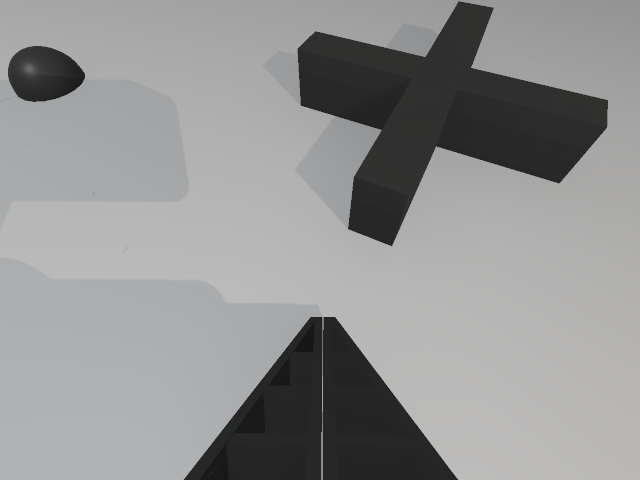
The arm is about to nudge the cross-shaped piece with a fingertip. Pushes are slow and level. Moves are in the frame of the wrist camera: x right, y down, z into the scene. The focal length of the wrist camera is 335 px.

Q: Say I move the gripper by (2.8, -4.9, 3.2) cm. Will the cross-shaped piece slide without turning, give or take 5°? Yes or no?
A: Yes

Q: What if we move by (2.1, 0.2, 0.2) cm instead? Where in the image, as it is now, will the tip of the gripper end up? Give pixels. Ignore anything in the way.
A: (386, 335)
